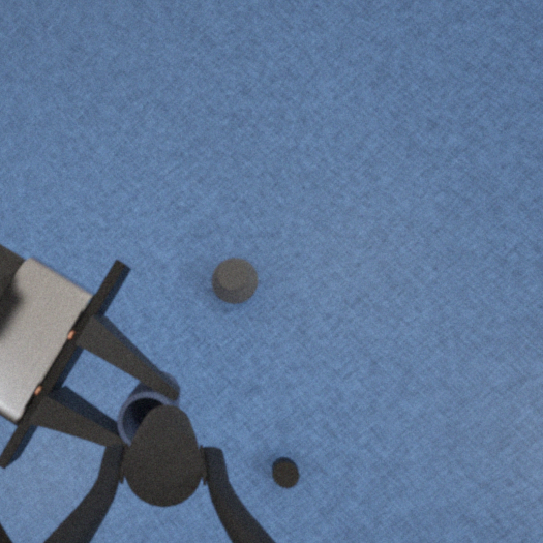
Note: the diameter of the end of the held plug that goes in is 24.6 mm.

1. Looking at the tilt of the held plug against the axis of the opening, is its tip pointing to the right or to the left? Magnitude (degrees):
1° left
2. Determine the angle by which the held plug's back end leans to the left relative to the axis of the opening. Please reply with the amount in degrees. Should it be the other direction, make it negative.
-1
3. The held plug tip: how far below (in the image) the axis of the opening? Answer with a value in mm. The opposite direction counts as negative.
-3.9
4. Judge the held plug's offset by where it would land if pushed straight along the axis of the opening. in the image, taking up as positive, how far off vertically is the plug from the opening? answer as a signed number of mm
+3.9 mm
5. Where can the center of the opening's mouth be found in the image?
(147, 422)
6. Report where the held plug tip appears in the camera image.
(167, 429)
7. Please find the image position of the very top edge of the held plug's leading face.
(167, 404)
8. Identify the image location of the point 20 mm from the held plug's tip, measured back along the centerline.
(165, 443)
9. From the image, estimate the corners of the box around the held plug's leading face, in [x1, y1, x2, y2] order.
[142, 404, 191, 454]
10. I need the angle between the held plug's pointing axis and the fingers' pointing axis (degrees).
17
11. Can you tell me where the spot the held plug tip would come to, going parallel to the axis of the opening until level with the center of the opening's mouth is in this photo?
(169, 415)
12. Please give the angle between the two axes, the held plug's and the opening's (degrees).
1
